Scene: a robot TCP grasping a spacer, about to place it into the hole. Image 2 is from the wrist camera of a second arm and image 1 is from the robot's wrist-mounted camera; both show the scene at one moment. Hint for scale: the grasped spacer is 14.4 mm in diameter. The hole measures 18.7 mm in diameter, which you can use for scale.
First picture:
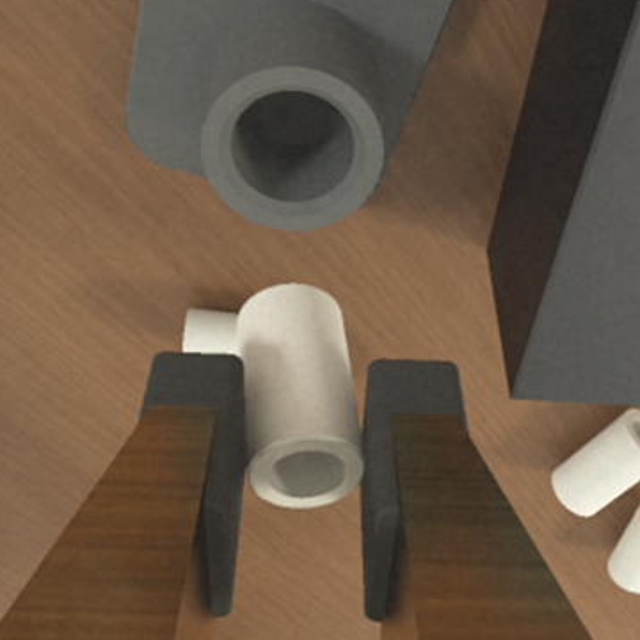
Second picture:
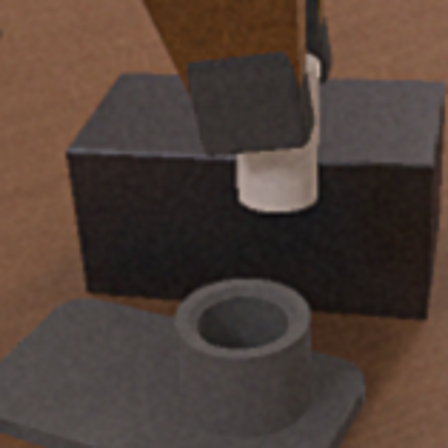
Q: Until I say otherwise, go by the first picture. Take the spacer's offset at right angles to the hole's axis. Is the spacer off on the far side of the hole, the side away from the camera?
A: Yes

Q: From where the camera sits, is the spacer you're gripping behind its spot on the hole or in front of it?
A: Behind

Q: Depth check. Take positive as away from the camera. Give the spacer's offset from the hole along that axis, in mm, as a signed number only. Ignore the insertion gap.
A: +8.1

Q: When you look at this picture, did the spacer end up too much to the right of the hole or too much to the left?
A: right

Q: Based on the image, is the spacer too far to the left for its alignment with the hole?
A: No

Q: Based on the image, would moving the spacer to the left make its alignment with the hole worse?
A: No

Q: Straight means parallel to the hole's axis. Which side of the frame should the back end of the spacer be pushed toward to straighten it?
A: Left

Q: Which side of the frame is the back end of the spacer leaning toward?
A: Right
